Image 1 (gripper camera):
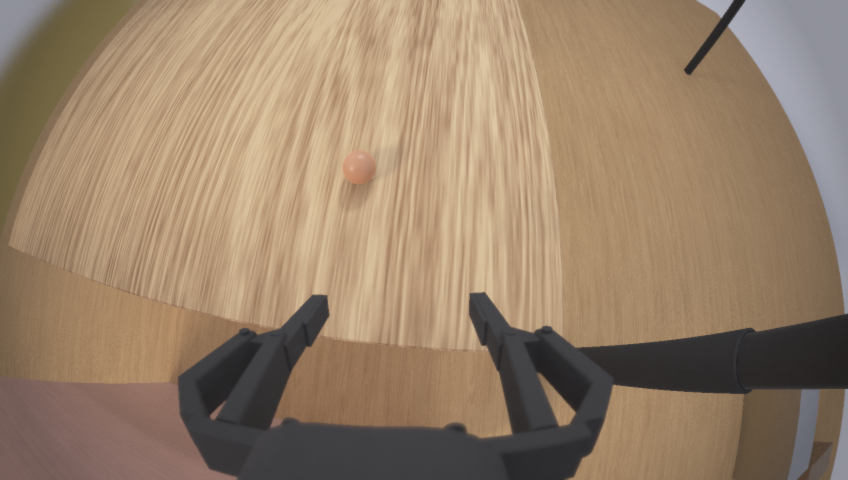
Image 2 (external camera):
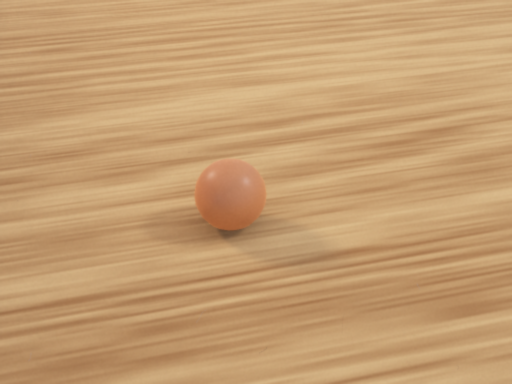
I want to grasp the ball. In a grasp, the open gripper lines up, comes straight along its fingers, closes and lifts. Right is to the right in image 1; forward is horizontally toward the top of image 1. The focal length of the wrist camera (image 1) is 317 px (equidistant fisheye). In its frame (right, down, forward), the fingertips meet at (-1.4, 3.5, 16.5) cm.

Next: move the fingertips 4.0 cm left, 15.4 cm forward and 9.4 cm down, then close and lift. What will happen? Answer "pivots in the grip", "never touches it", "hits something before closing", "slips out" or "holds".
holds
